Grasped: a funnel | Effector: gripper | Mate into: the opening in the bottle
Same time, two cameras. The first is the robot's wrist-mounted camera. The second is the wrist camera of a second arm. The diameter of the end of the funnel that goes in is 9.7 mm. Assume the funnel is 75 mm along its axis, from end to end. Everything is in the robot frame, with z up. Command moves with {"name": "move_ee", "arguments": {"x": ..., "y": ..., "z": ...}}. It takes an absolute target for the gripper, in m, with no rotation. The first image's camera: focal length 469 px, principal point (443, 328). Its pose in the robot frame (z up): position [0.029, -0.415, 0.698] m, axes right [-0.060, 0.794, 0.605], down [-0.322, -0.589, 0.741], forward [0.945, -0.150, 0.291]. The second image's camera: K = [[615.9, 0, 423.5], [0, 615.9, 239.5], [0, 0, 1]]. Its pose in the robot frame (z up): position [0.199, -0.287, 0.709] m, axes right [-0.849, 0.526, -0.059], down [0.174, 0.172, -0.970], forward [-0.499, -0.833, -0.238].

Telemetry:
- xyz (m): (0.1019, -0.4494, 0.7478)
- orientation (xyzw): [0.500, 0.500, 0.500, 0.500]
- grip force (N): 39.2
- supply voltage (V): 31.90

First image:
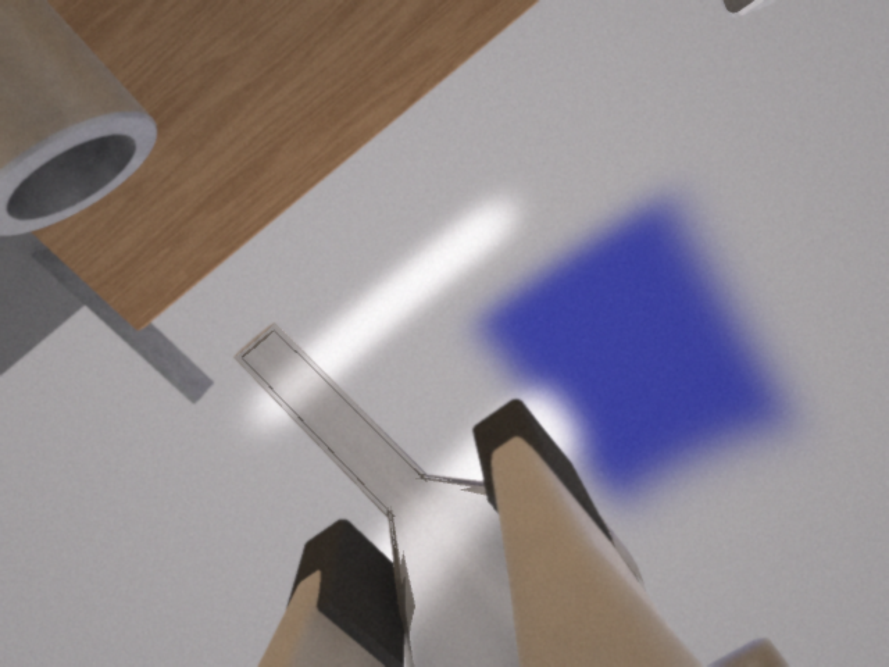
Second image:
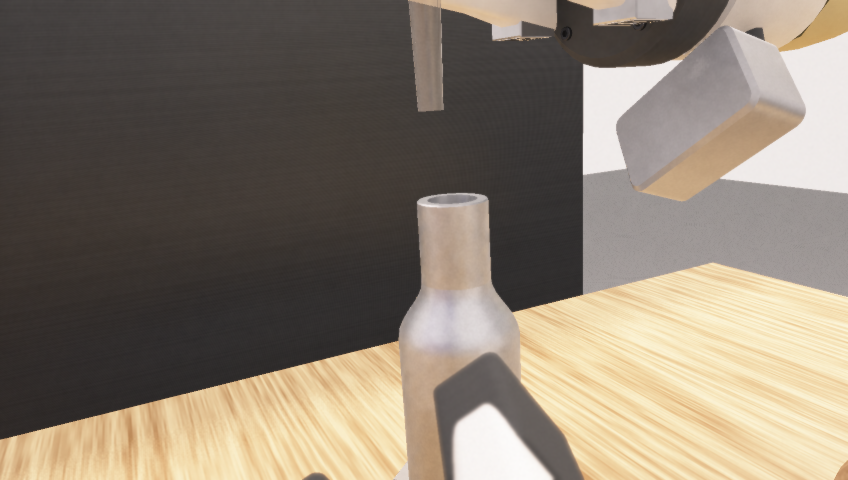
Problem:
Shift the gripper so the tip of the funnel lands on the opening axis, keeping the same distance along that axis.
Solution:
{"name": "move_ee", "arguments": {"x": 0.0963, "y": -0.4483, "z": 0.7478}}
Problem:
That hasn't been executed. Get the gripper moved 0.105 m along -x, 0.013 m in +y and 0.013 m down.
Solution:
{"name": "move_ee", "arguments": {"x": -0.0031, "y": -0.4364, "z": 0.7348}}
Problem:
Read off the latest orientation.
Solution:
[0.500, 0.500, 0.500, 0.500]
